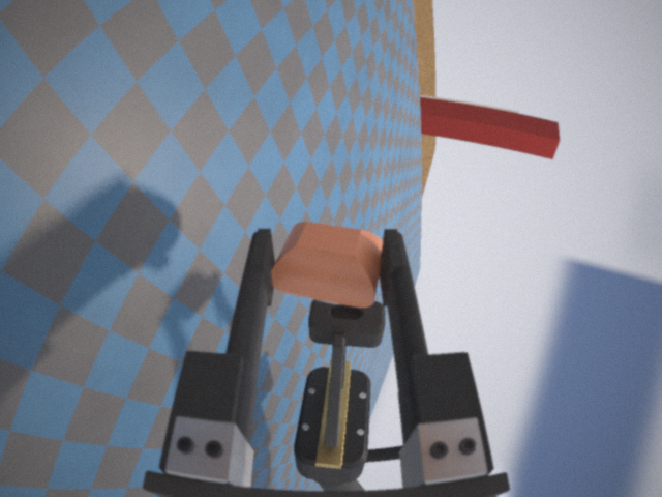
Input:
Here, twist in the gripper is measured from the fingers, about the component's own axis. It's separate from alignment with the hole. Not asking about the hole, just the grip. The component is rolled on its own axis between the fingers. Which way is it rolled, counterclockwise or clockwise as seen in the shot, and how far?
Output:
Clockwise, 13°
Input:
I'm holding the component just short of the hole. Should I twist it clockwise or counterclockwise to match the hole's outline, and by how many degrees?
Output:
Counterclockwise, 7 degrees.
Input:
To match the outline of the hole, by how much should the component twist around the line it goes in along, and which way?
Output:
Anticlockwise, 7°.
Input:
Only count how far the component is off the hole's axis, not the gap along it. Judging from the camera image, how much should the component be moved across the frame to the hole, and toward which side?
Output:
9.1 mm toward the right
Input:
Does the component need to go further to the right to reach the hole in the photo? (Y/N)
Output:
Y
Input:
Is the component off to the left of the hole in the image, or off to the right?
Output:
It's off to the left.
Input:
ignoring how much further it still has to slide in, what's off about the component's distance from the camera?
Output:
it's too close
